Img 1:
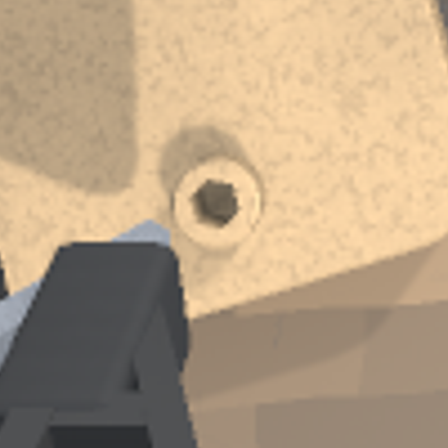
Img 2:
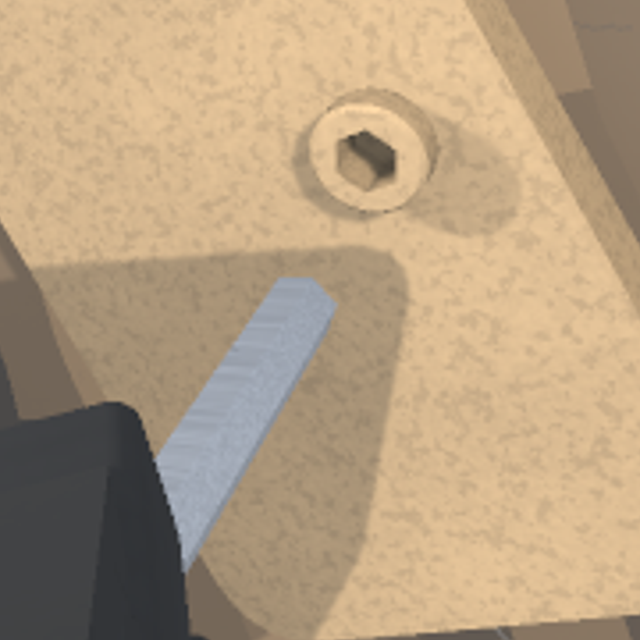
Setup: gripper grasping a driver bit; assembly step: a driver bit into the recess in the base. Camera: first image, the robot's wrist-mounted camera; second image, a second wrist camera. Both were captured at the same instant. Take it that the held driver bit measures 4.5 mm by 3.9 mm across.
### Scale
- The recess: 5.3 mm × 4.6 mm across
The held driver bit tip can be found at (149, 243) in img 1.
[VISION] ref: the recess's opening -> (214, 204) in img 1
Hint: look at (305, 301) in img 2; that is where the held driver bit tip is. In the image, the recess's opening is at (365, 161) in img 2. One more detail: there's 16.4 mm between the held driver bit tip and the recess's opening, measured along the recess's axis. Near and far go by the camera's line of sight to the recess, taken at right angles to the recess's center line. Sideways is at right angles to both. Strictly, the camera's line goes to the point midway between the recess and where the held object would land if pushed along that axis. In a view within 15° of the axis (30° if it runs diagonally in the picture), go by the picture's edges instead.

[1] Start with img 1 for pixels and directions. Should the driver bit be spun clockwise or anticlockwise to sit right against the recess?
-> anticlockwise

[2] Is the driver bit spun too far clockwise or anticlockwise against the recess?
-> clockwise

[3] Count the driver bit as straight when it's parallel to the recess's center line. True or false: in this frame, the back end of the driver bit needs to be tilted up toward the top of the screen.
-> False

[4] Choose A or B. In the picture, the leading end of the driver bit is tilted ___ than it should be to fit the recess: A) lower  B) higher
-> A

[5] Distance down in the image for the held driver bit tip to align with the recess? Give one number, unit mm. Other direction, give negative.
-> 0
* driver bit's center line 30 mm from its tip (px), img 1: (18, 323)
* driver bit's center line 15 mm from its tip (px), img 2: (206, 457)
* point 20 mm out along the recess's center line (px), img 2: (272, 304)
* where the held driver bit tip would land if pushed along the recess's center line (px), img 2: (376, 185)
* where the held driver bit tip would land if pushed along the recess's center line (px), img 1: (194, 207)

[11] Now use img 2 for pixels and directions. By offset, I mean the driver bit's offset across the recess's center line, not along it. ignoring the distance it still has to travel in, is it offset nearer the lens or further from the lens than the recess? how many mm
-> further from the lens, 1 mm

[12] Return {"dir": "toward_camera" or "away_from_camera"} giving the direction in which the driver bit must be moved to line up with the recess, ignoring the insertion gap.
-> {"dir": "toward_camera"}
